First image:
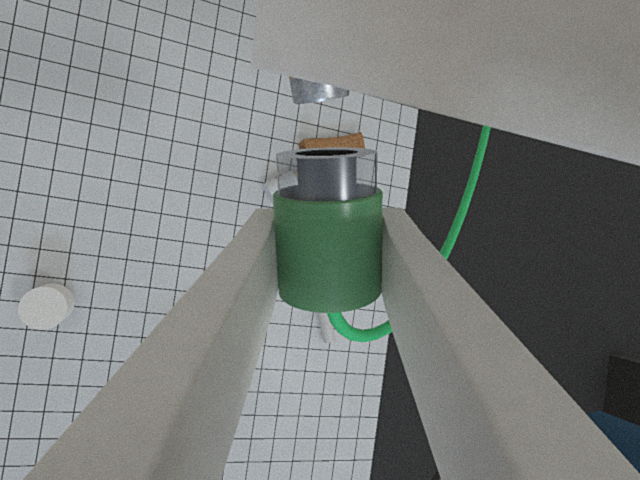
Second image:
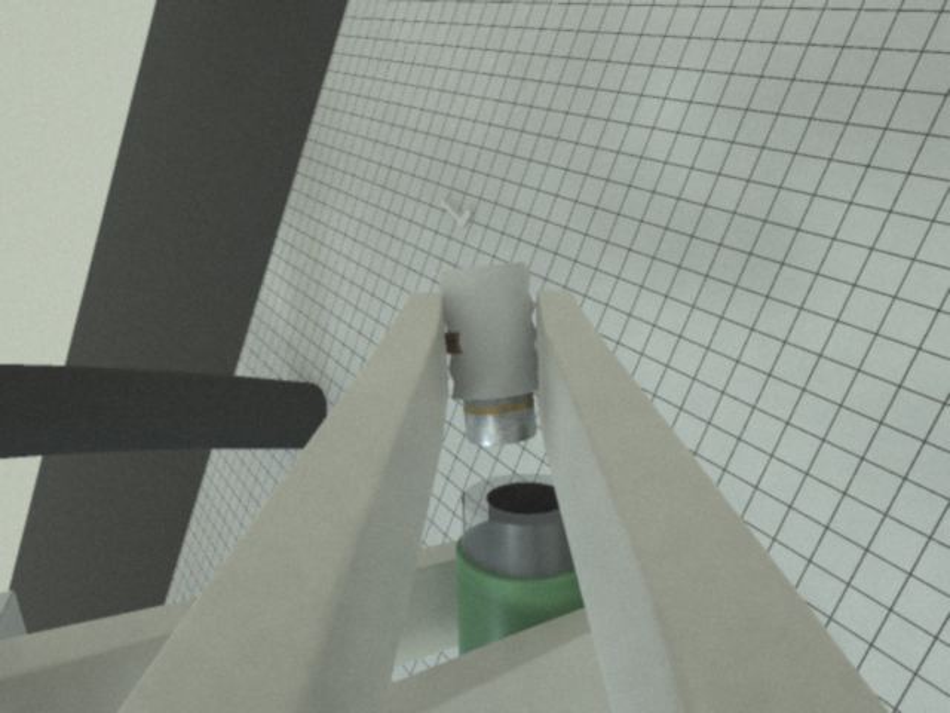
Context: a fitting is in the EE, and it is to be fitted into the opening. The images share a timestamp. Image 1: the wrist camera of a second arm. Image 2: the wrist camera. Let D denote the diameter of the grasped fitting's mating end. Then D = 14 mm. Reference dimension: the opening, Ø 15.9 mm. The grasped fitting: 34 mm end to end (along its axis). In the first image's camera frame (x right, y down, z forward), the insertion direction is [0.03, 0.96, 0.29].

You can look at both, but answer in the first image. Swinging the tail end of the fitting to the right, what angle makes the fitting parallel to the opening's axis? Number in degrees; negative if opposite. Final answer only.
7

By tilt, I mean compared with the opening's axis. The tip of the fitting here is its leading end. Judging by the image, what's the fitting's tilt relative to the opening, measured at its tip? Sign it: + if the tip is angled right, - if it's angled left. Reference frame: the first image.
7°

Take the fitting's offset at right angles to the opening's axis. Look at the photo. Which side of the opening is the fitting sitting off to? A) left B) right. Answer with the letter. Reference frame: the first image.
A

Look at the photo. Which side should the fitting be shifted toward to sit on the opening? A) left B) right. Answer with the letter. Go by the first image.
B

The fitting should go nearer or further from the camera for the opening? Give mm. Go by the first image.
Further, 5.0 mm.

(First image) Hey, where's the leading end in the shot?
(321, 100)

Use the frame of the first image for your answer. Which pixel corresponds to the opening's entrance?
(326, 152)

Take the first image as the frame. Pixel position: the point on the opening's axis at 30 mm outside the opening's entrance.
(323, 27)

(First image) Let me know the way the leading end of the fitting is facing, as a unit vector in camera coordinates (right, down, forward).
[0.15, 0.93, 0.33]

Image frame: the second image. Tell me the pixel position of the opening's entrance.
(527, 497)

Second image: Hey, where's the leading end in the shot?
(502, 437)

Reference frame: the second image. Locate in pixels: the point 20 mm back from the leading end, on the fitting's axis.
(491, 337)

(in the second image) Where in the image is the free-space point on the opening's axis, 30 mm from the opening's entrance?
(526, 352)

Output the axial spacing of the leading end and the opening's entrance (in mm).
13.2

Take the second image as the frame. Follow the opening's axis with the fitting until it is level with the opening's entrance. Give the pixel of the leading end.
(503, 500)

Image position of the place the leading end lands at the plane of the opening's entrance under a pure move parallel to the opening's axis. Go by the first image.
(323, 154)

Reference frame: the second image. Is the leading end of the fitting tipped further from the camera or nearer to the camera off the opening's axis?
Nearer

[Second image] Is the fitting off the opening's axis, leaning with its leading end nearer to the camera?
Yes
